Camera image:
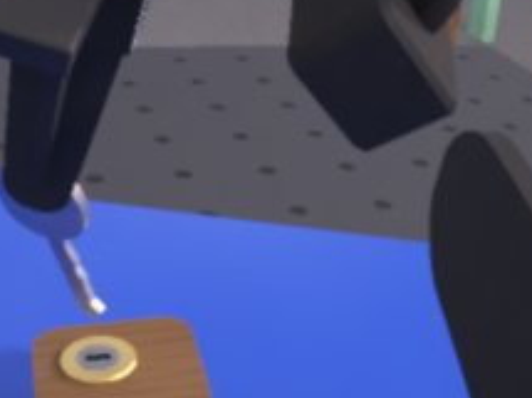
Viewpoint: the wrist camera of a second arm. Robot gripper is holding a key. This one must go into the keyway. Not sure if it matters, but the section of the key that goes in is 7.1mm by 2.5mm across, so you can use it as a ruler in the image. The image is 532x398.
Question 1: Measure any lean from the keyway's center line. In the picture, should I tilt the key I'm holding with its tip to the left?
Yes
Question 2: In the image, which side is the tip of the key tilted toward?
Right
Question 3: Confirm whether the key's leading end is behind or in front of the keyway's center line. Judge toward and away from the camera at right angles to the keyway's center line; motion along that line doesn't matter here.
behind
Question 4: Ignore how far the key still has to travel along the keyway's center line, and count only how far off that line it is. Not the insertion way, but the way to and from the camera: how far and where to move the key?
7 mm closer to the camera
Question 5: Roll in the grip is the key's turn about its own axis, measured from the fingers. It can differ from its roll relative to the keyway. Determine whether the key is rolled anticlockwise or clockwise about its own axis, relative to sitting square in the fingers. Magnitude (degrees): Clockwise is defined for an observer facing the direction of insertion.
Hard to tell from this view: somewhere between 26 deg clockwise and 14 deg anticlockwise. I'd look again from closer, or from another side.
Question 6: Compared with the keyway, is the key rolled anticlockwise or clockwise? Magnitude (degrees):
Can't tell exactly from this view: somewhere between 54 deg clockwise and 13 deg clockwise. A closer look or another angle would help.
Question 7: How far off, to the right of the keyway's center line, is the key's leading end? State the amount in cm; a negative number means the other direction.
0.1
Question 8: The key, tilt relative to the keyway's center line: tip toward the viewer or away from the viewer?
away
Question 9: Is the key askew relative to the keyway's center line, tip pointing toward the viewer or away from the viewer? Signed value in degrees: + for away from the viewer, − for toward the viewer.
12
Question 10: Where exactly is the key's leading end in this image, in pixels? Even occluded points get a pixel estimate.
(96, 314)
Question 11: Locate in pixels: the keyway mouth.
(98, 357)
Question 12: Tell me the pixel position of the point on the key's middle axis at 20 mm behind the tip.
(74, 268)
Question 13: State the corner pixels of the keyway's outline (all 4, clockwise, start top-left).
(84, 355), (110, 352), (111, 359), (85, 361)
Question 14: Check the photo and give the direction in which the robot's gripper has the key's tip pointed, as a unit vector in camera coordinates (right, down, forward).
[0.29, 0.75, 0.59]
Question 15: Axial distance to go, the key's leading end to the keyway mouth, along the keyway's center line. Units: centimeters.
1.0 cm
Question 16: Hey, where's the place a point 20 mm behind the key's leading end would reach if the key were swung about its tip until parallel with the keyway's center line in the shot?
(91, 256)
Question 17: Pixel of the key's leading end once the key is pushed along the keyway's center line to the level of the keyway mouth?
(98, 343)
